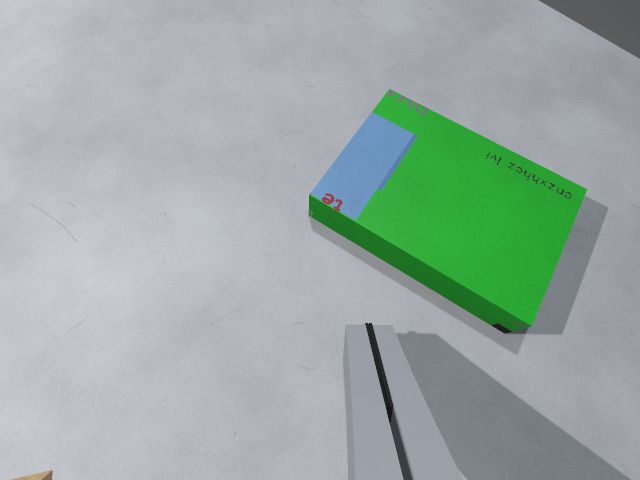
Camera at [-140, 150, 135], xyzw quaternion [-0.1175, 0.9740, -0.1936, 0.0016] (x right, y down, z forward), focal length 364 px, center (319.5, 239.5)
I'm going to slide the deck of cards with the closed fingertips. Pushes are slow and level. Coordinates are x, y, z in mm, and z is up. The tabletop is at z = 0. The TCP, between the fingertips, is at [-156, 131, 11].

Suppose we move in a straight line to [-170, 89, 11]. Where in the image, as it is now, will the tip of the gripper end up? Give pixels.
[421, 237]

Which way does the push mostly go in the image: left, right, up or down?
up

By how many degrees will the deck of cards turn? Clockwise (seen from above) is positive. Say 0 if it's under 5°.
0

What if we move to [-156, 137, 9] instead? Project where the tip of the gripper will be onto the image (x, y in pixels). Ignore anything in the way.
[362, 359]

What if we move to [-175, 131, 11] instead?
[422, 354]
